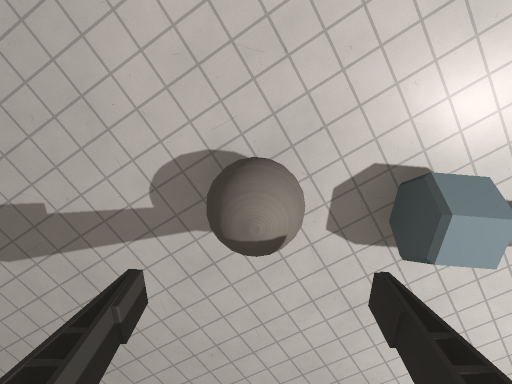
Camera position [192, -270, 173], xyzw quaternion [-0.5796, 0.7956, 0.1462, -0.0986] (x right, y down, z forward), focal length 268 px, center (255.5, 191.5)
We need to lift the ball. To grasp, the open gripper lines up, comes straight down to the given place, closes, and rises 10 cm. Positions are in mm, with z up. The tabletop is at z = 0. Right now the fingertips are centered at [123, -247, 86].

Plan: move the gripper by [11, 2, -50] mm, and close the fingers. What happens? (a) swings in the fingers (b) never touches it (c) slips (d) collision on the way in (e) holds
e

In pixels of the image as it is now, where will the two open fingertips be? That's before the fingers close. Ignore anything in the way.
[170, 212] and [329, 213]
